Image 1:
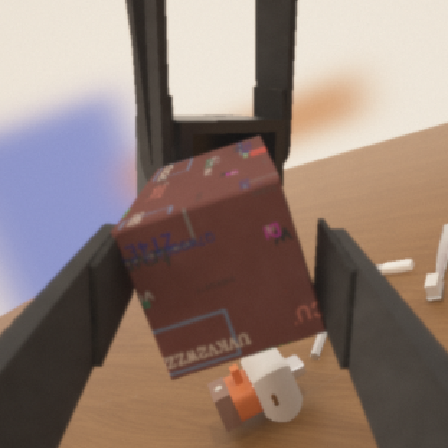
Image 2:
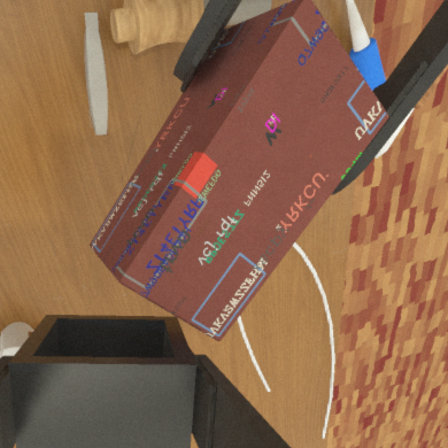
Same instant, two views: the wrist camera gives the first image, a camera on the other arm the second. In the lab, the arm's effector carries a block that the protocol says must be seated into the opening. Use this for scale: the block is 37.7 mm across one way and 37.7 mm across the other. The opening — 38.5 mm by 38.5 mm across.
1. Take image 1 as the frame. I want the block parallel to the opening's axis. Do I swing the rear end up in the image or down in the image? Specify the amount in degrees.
up, 13°
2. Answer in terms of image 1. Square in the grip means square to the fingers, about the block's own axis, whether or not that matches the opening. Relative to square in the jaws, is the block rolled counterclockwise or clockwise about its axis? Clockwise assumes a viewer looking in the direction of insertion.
counterclockwise
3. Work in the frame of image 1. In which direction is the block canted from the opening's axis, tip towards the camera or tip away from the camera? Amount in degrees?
away, 31°
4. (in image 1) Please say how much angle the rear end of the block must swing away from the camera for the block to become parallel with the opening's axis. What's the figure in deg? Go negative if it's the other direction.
31
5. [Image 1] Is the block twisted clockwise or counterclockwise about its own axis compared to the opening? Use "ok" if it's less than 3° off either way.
counterclockwise
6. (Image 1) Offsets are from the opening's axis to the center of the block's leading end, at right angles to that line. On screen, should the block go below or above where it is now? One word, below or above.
above
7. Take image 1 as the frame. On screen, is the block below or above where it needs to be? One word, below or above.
below
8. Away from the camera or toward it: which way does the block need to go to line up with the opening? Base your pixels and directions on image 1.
away
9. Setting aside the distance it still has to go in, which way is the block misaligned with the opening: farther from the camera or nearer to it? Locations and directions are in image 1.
Nearer
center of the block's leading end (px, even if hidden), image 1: (225, 201)
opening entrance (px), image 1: (236, 181)
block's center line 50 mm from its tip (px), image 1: (224, 248)
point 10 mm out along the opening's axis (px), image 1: (250, 185)
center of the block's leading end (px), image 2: (150, 292)
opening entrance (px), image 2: (108, 335)
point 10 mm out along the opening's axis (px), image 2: (108, 304)
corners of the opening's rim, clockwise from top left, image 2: (57, 318), (164, 319), (175, 357), (32, 356)
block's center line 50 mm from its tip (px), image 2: (249, 147)
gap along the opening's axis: 13.2 mm
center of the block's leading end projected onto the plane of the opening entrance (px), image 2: (149, 332)
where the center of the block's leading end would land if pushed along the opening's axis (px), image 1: (207, 195)
